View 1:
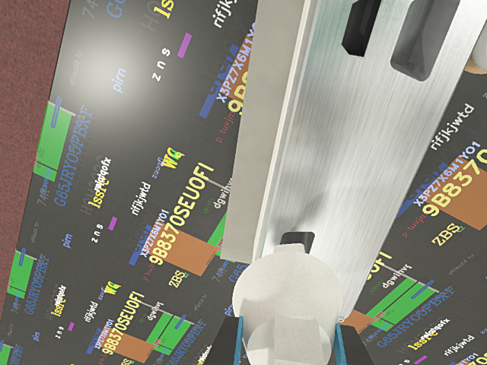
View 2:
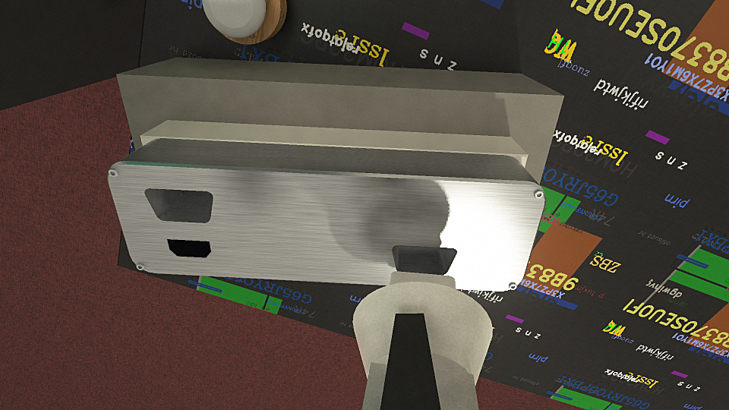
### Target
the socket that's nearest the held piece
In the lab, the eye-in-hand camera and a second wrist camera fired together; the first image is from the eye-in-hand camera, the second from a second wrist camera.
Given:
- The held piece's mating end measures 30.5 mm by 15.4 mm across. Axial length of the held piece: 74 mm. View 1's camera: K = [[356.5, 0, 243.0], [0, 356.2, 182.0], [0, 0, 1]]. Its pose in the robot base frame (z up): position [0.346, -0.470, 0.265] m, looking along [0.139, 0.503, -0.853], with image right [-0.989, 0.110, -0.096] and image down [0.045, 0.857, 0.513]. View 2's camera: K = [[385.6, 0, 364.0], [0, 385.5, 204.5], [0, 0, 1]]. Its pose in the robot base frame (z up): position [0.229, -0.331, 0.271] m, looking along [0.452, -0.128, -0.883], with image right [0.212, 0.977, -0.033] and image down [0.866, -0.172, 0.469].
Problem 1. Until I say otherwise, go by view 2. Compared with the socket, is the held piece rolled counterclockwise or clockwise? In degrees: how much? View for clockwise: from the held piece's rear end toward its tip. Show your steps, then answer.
Across its tip, its midline runs from [392, 283] to [451, 288]
Matched to the socket, that would run from [392, 281] to [451, 289]
So it's rolled about 3° counterclockwise
=> 3 degrees counterclockwise
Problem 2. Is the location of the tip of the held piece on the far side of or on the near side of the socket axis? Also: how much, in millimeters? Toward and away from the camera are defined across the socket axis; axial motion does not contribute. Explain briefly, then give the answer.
View 2: tip at [421, 285], socket at [423, 260]
View 1: tip at [284, 264], socket at [293, 251]
Let g be the gap along the axis, d the offset away from view 2's camera, and s the offset to the right in view 2
s ≈ -2.6 mm
In view 2 it looks 11.6 mm out along the axis: 0.6 g + 0.8 d + 0.01 s = 11.6
In view 1 it looks -4.9 mm across the axis (right is positive): -1.0 d - 0.01 s = -4.9
Solving: g = 12.8 mm, d = 4.9 mm
=> 4.9 mm to the far side
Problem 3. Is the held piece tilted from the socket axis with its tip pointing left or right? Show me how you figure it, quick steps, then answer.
Tip at [421, 285]
10 mm back along its center line: [421, 299]
If it were straight, that would be at [423, 299]
The difference has a component of 2.4 px left
At about 2.18 px/mm, that's 2.4 / 2.18 = 1.1 mm
Its rear end leans asin(1.1 / 10) = 6° that way, so its tip points right
=> Right
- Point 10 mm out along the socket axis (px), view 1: [294, 264]
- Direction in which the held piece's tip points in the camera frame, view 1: [0.08, -0.42, 0.91]
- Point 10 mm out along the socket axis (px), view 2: [425, 273]
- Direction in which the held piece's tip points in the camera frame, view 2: [0.14, -0.46, 0.88]
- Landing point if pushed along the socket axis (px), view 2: [419, 269]
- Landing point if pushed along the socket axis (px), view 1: [284, 248]
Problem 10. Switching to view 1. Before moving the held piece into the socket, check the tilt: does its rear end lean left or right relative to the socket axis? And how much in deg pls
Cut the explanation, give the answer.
1 degree right
